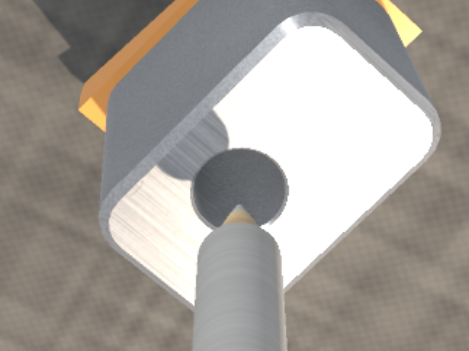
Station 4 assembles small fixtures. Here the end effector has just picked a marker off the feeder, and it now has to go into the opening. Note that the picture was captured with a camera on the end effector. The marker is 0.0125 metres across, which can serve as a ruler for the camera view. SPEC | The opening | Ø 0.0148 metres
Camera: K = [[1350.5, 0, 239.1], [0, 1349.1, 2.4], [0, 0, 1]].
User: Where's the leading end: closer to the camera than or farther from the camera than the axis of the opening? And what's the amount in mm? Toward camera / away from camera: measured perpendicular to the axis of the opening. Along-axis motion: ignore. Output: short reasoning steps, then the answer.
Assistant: Leading end at [239, 208], opening at [239, 192]
Gap along the axis ≈ 1.3 mm
Pushed straight in, it lands at [239, 204]
Its miss has a component of 11.6 px farther from the camera
Scale that way ≈ 5.6 px/mm
Offset = 11.6 / 5.6 = 2.1 mm
Answer: Farther, 2.1 mm
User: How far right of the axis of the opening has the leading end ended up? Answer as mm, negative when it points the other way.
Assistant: -0.3
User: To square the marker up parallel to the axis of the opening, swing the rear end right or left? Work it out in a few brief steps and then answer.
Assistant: Leading end at [239, 208]
30 mm back along its center line: [239, 310]
If it were straight, that would be at [252, 310]
The difference has a component of 13.3 px left
At about 7.24 px/mm, that's 13.3 / 7.24 = 1.8 mm
Its rear end leans asin(1.8 / 30) = 3° that way, so its leading end points right
Answer: Right
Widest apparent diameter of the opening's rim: 93 px
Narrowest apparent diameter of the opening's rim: 82 px
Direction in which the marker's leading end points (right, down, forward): [0.00, -0.33, 0.95]
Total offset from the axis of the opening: 2.1 mm
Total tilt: 4°
